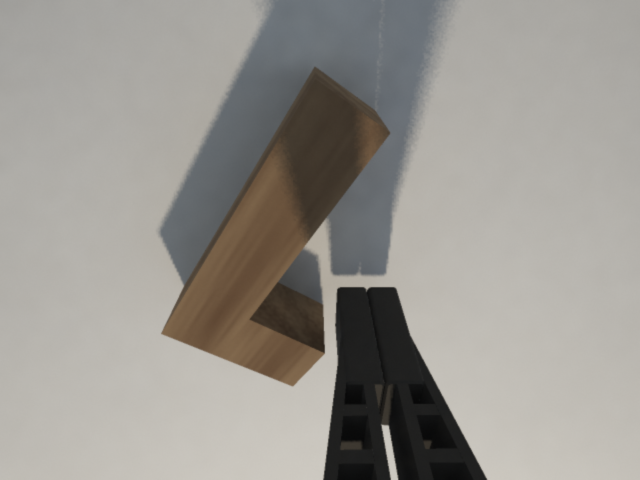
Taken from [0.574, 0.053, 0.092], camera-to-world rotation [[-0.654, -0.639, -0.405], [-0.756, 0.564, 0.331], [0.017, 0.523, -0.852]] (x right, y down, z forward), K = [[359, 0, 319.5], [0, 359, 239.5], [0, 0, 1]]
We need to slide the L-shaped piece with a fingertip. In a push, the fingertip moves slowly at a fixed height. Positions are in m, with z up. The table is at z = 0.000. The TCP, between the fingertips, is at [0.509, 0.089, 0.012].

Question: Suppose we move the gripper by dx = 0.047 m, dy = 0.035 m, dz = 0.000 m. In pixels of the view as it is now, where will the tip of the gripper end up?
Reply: [162, 275]

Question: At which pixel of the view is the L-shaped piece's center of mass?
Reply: [266, 256]

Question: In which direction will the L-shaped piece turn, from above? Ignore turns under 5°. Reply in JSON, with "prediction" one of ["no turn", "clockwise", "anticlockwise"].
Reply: {"prediction": "clockwise"}

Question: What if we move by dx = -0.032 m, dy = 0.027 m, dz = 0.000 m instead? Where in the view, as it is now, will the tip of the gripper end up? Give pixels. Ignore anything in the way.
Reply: [357, 394]
